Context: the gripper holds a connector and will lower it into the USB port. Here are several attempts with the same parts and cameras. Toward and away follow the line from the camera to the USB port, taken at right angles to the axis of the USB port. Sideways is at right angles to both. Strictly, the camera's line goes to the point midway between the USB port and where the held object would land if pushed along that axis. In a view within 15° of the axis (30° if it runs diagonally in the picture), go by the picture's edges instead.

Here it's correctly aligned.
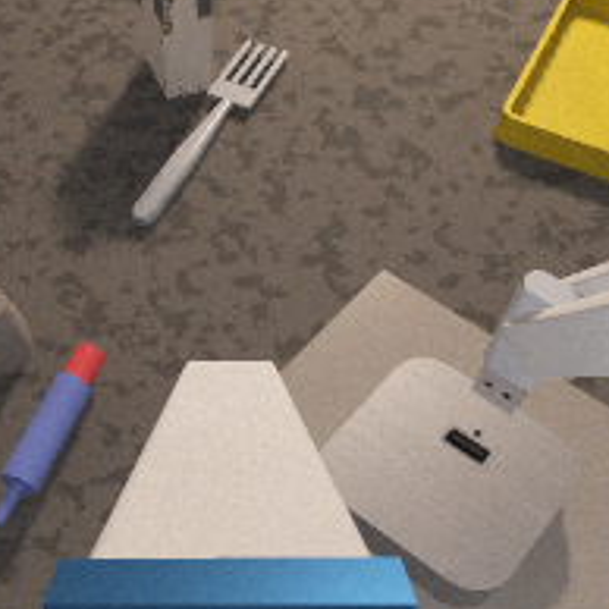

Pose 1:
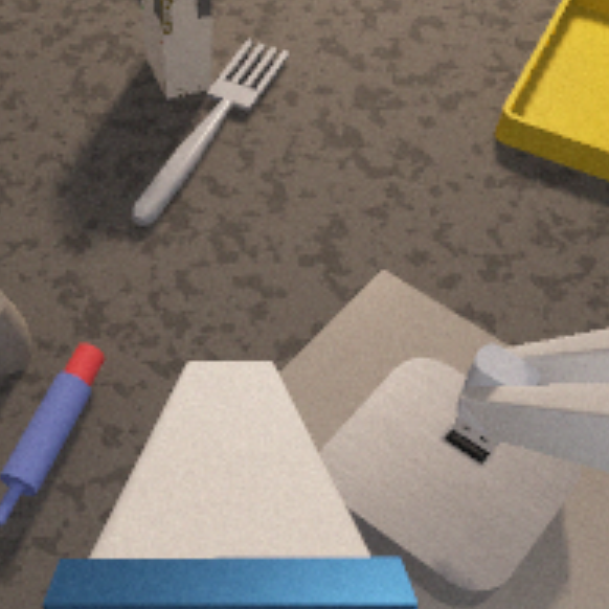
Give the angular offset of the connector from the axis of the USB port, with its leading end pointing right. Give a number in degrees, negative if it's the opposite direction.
+2.2

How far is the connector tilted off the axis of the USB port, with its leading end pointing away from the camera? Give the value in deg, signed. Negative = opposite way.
+13.3

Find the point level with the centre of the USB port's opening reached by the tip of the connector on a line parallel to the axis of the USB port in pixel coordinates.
(458, 466)

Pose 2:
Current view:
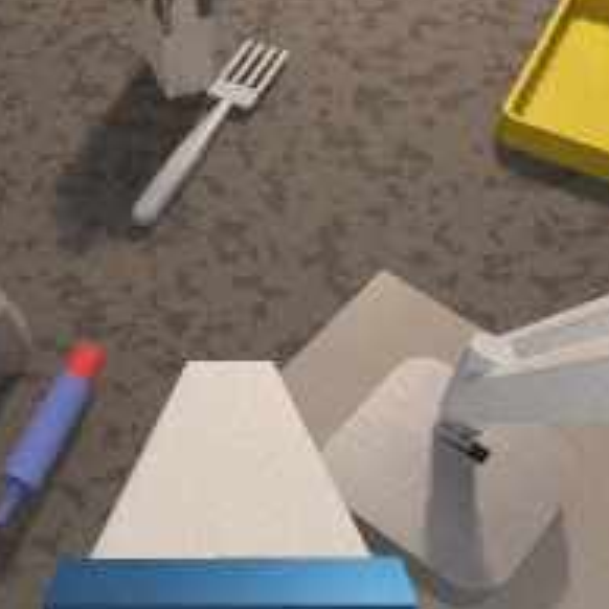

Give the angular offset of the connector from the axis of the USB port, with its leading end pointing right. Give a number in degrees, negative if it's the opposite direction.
0.0

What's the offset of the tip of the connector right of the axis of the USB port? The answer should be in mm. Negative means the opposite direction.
-4.6

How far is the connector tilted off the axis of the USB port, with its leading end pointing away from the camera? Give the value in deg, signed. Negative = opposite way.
0.0

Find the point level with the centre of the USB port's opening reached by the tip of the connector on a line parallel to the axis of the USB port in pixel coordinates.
(453, 436)

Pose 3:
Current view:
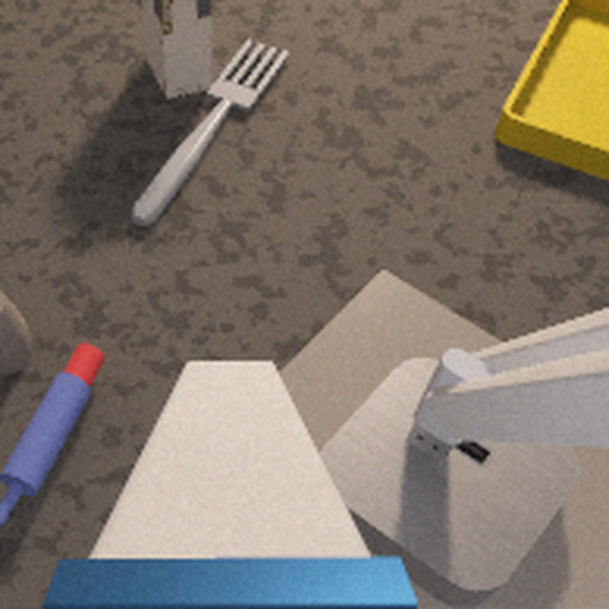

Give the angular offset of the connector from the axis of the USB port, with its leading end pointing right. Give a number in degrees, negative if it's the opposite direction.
-1.7

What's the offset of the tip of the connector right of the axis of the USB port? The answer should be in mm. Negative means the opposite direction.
-9.6

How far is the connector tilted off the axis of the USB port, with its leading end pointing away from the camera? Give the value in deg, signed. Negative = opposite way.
+1.7

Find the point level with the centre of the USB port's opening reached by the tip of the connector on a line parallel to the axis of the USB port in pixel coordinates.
(426, 447)

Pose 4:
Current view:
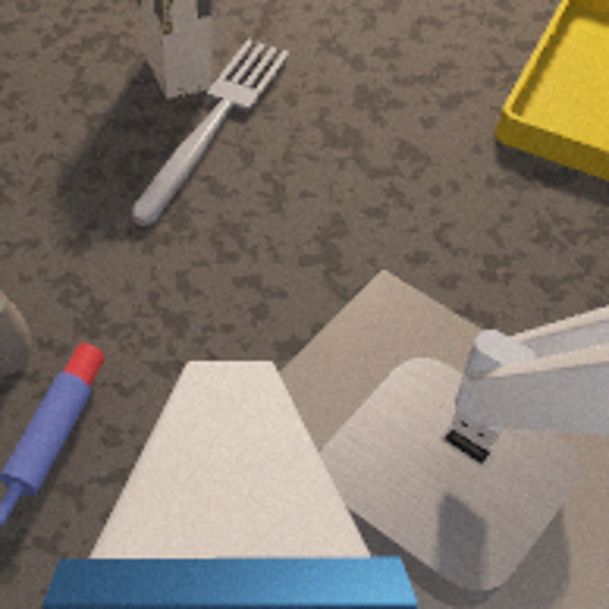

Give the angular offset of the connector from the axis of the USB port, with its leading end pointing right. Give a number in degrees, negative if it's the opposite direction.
+4.5

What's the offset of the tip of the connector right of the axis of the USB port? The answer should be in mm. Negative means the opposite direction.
-0.1

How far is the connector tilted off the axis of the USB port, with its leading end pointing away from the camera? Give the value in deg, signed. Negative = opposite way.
+6.0

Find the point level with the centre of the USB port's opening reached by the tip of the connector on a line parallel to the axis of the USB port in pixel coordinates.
(463, 451)
